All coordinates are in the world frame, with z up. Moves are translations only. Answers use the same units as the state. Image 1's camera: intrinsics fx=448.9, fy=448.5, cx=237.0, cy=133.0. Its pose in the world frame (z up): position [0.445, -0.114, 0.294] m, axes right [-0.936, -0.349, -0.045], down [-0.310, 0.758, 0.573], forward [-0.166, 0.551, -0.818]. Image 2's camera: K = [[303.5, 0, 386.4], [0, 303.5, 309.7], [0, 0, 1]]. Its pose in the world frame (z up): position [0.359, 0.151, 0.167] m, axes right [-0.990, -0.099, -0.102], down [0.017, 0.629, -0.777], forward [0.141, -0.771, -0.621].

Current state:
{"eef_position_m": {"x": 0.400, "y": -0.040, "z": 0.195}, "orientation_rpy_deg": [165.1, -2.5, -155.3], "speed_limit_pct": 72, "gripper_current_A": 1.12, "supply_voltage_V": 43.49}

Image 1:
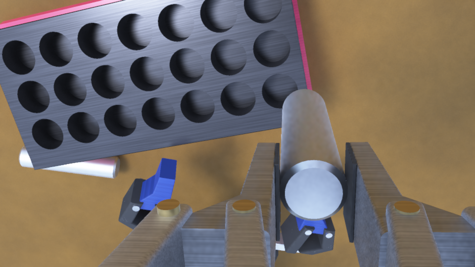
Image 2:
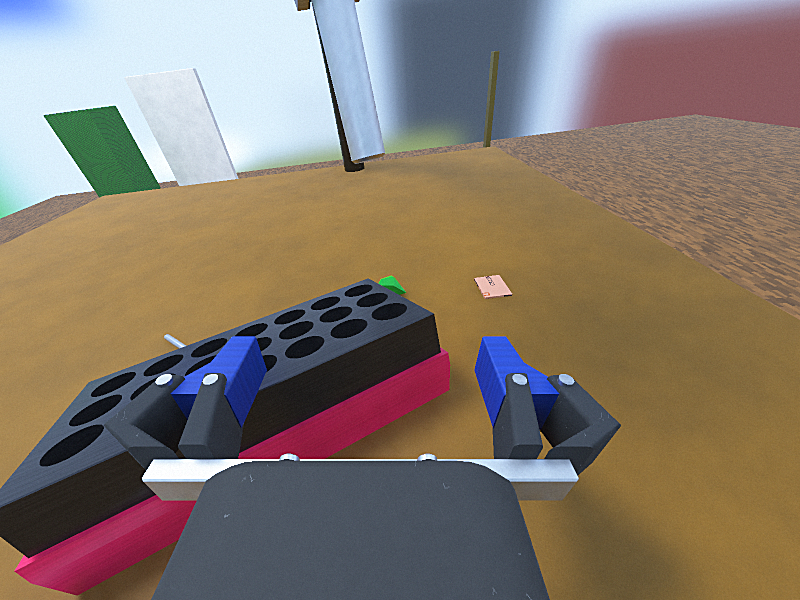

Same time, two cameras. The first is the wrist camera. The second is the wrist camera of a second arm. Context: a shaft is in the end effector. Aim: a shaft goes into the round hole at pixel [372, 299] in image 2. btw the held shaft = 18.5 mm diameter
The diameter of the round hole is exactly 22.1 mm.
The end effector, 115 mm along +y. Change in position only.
{"x": 0.000, "y": 0.115, "z": 0.000}
